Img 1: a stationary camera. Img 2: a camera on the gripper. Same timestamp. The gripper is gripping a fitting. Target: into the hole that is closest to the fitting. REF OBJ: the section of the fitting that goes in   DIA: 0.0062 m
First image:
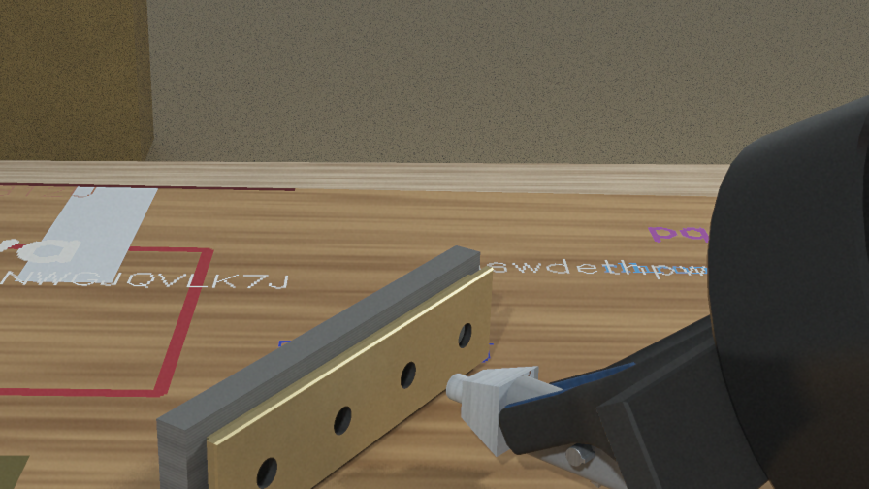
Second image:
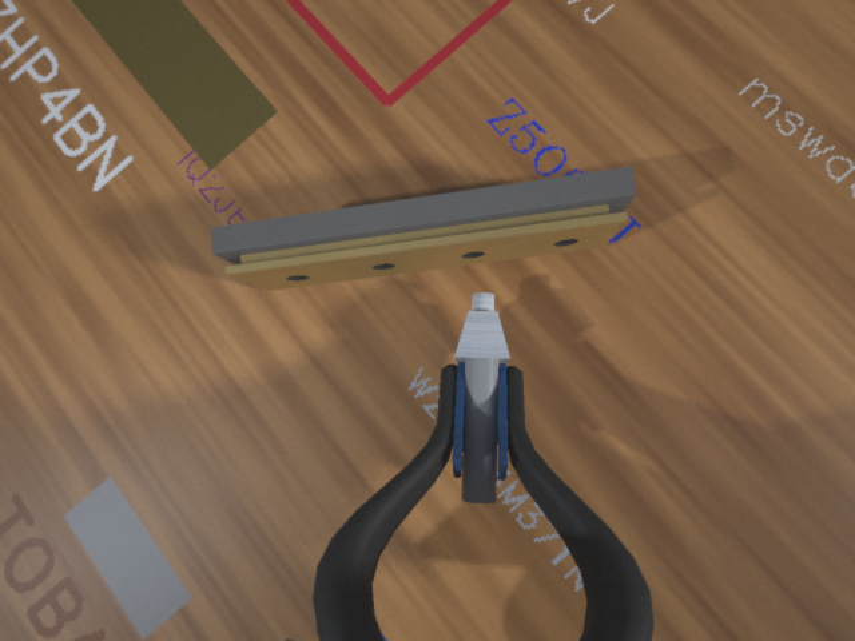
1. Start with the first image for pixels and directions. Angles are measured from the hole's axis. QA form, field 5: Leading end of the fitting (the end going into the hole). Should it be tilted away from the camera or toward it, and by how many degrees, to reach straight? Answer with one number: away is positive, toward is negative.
-8°

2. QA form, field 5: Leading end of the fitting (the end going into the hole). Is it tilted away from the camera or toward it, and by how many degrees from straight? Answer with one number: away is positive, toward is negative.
8°

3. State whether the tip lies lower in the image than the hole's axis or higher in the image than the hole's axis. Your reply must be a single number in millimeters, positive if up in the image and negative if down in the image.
+1

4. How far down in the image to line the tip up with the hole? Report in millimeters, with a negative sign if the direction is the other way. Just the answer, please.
+1
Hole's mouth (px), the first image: (408, 375)
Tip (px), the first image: (454, 386)
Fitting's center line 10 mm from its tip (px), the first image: (488, 399)
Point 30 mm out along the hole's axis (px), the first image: (521, 412)
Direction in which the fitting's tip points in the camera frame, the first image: [-0.76, -0.24, 0.60]
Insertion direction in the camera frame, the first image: [-0.84, -0.23, 0.49]
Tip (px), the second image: (483, 294)
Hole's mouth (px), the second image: (473, 255)
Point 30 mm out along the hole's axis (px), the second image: (485, 361)
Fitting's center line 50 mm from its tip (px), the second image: (479, 481)
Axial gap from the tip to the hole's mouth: 12 mm
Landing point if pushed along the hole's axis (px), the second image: (478, 254)
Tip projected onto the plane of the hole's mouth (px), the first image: (411, 372)

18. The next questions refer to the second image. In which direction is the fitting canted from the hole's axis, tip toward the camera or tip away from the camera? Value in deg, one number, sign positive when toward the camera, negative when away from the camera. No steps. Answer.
-2

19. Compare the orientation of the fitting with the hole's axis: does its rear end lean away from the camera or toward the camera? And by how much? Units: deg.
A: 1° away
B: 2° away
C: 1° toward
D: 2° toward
D
